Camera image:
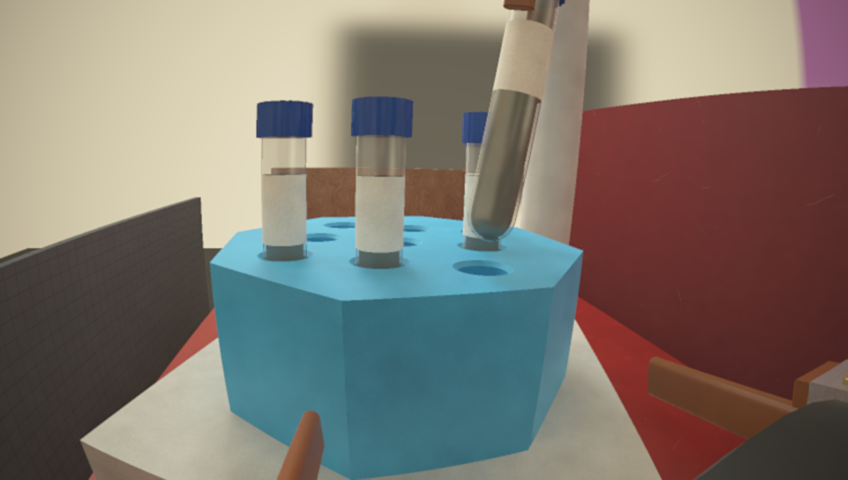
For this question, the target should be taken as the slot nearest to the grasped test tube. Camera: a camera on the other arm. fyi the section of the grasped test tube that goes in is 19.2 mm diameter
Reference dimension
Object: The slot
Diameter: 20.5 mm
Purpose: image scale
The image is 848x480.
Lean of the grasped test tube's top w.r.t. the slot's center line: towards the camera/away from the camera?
Away

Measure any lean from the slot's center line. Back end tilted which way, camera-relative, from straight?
Away from the camera.

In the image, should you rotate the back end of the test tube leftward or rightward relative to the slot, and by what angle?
Leftward, 9.7°

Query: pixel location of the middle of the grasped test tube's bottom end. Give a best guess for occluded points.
x=486, y=240

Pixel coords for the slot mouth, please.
x=483, y=267

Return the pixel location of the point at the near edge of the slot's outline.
x=482, y=274

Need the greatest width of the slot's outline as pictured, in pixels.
51 px

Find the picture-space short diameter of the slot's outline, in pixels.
13 px

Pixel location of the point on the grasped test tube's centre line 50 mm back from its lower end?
x=513, y=114

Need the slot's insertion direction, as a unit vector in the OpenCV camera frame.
[-0.03, 0.98, 0.19]

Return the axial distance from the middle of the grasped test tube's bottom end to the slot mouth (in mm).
11.0 mm

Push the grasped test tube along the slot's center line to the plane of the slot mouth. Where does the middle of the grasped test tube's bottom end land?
x=484, y=267
